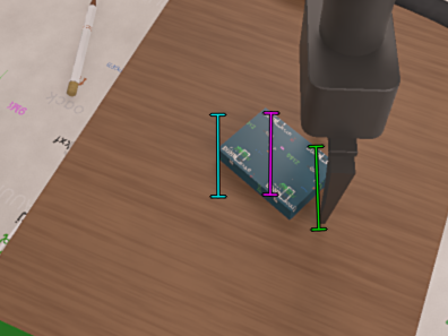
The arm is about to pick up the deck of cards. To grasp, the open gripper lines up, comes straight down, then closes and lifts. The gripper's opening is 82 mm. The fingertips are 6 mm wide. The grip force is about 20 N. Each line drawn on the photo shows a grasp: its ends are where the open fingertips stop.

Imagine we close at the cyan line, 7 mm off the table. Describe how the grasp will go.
It slips out as the fingers close.
